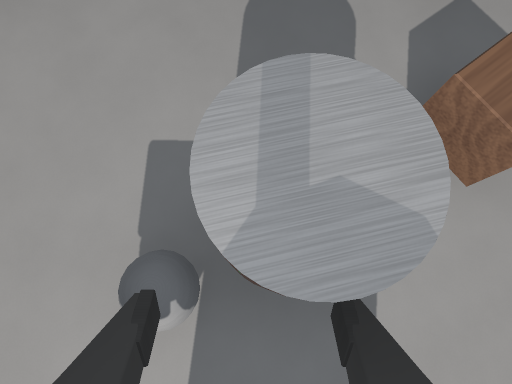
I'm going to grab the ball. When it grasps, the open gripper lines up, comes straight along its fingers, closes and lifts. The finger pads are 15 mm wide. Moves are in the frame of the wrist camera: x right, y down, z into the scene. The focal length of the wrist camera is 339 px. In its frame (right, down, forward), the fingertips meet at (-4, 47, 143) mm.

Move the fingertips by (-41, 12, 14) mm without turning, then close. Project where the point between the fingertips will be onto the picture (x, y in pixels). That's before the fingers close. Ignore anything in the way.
(158, 320)

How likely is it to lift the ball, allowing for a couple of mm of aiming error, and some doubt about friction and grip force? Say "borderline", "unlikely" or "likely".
unlikely

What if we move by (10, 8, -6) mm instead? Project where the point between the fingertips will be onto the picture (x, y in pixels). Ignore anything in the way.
(269, 327)
